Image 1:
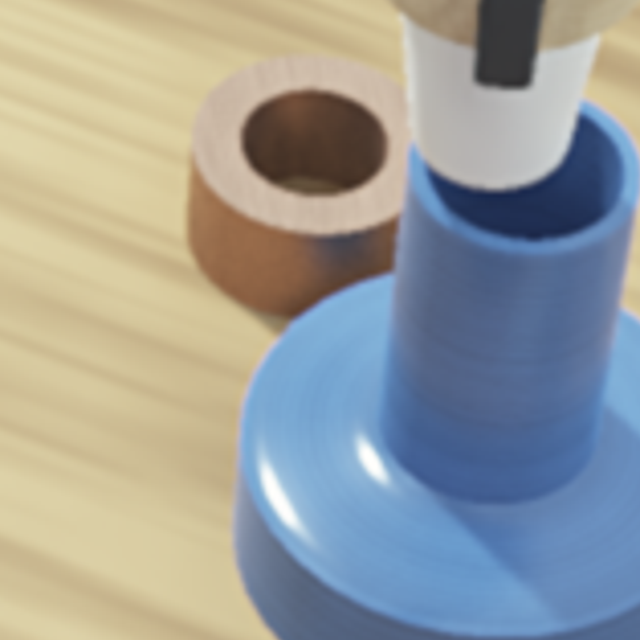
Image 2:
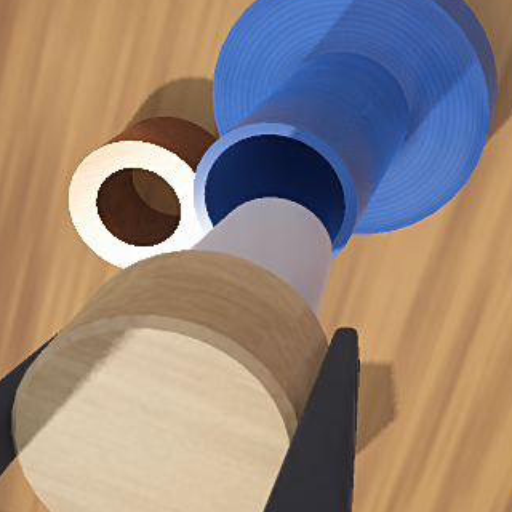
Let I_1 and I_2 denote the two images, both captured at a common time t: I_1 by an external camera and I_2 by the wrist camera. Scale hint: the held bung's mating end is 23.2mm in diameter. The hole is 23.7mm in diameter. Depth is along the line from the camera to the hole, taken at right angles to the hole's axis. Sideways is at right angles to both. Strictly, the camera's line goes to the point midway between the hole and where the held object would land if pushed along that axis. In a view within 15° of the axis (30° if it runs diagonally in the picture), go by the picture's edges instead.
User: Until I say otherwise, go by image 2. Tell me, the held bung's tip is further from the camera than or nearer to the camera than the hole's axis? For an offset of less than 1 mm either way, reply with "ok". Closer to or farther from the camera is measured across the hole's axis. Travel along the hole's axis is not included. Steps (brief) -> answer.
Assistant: Image 2: leading end at (274, 250), hole at (274, 201)
Image 1: leading end at (490, 128), hole at (525, 167)
Let g be the gap along the axis, d the offset away from image 2's camera, and s the offset to the right in image 2
s ≈ 4.8 mm
In image 2 it looks 6.0 mm out along the axis: 0.51 g + 0.86 d - 0.02 s = 6.0
In image 1 it looks -4.7 mm across the axis (right is positive): -0.82 d - 0.57 s = -4.7
Solving: g = 7.9 mm, d = 2.4 mm
So: Further
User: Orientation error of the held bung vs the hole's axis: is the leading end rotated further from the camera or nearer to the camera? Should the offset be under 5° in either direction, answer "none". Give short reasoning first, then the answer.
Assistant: If it were straight, the held bung would be seen about 33° from end-on
It's seen about 33° from end-on
Its back end leans 33 - 33 = 0°
So: none
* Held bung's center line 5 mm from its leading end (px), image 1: (493, 98)
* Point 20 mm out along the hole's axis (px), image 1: (544, 41)
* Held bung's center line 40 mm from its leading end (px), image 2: (168, 424)
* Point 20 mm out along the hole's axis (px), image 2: (227, 260)
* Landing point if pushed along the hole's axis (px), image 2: (290, 228)
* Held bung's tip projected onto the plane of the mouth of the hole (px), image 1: (483, 177)
